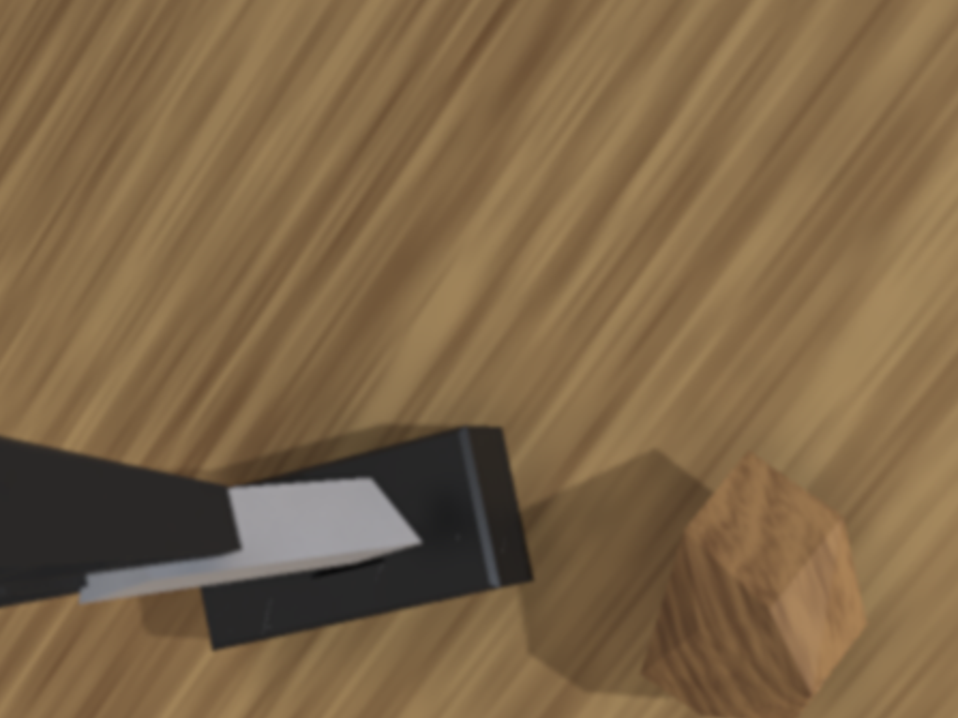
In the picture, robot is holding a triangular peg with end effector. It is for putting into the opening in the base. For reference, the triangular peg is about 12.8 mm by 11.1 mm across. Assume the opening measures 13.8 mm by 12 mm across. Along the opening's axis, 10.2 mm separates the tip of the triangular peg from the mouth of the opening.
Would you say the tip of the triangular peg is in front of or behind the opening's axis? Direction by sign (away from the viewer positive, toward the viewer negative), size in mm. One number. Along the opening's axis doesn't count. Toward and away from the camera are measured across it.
-13

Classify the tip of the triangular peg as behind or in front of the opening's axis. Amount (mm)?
In front, 13 mm

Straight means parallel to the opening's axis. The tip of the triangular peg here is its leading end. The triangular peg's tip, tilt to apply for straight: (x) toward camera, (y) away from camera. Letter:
y

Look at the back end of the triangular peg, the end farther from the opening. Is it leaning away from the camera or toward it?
Away
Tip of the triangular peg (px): [382, 527]
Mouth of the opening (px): [342, 545]
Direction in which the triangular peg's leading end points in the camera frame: [0.47, -0.03, 0.88]
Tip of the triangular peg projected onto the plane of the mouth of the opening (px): [417, 524]
